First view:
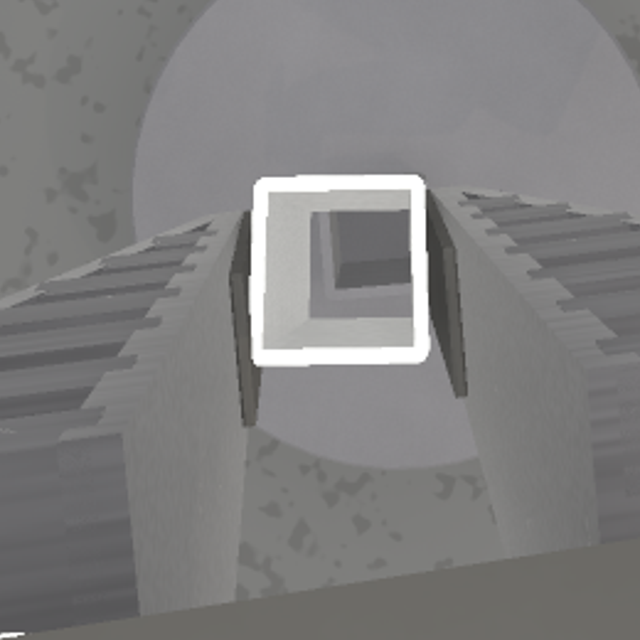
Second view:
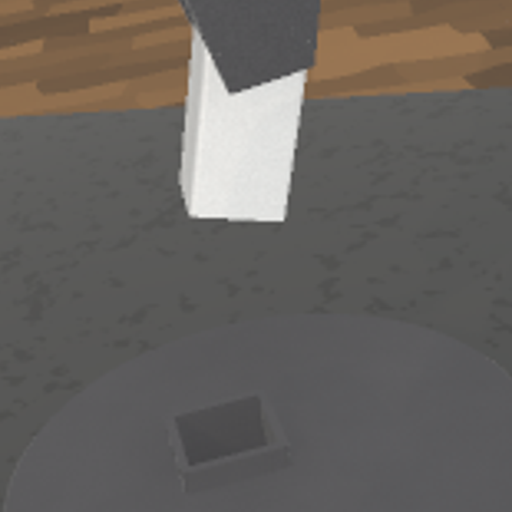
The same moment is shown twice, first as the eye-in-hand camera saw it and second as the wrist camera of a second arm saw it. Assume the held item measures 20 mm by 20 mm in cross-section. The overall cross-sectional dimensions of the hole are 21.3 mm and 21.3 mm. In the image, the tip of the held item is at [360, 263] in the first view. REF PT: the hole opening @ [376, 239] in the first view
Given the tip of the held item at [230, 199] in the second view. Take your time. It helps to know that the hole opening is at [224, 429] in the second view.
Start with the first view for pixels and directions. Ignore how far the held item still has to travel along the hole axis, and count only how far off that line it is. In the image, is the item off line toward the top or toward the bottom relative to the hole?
Toward the top
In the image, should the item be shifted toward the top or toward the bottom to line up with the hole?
Toward the bottom
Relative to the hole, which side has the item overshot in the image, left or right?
Left
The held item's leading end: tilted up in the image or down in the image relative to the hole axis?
Down
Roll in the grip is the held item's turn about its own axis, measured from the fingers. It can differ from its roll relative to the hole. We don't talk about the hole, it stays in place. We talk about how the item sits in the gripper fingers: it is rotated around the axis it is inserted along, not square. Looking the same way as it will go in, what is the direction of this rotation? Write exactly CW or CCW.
CW
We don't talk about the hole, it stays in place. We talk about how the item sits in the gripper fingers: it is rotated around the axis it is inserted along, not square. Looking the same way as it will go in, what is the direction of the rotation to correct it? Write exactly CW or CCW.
CCW
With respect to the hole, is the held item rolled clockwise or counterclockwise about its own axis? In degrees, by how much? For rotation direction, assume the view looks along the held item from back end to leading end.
Clockwise, 3.9 degrees
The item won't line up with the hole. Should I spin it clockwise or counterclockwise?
Spin it 3.9° counterclockwise.
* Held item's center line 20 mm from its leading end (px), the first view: [353, 264]
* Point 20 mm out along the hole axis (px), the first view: [373, 265]
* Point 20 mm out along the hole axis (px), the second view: [209, 359]
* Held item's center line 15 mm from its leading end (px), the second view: [239, 130]
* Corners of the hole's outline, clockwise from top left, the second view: [173, 416], [257, 395], [277, 442], [189, 466]
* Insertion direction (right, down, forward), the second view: [0.14, 0.79, 0.59]
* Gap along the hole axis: 56.9 mm
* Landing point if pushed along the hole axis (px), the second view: [271, 416]
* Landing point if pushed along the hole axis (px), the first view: [372, 188]
